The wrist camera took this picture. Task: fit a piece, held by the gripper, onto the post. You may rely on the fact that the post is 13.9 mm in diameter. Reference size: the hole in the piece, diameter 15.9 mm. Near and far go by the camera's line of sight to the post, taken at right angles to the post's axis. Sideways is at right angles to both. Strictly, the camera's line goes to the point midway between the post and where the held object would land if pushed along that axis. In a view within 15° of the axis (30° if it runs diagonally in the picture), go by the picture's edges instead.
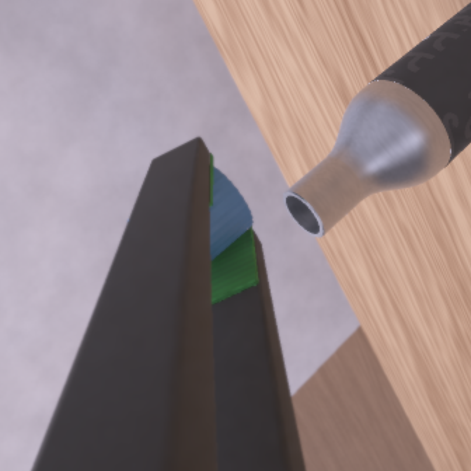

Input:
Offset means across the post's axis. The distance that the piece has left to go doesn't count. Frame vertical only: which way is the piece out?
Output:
Toward the top
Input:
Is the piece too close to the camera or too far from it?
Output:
Too far
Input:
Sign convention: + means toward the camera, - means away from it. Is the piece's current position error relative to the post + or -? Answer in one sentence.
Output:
The error is -.
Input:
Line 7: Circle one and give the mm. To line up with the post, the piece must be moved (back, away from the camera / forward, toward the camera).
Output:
Forward, toward the camera, 2.6 mm
